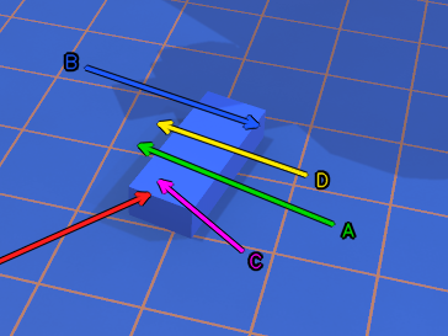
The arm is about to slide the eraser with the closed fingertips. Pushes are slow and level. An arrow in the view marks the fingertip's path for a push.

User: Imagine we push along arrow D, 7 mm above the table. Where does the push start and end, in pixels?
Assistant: From (305, 174) to (160, 124)

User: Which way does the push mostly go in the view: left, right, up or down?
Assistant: left

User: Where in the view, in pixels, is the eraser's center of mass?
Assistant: (199, 160)

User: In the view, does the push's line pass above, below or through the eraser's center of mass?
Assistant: Above it

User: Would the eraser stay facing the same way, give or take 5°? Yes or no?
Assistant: No
